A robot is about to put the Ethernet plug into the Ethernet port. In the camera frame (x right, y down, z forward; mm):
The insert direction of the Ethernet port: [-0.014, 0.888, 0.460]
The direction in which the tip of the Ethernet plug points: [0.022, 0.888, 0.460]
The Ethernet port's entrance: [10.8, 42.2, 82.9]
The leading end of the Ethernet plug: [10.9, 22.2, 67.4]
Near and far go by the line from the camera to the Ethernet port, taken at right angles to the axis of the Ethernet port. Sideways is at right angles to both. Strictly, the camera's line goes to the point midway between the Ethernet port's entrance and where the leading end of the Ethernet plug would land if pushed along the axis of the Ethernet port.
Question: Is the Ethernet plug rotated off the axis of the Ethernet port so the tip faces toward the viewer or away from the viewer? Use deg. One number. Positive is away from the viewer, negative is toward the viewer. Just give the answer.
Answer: 0

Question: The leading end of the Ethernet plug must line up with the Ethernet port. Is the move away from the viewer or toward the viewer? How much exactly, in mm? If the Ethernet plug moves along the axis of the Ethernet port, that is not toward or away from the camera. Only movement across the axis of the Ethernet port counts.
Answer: 5 mm away

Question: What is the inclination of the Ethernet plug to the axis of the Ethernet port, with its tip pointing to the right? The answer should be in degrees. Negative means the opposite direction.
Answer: +2

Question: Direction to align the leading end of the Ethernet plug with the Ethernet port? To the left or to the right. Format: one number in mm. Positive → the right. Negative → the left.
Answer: -1
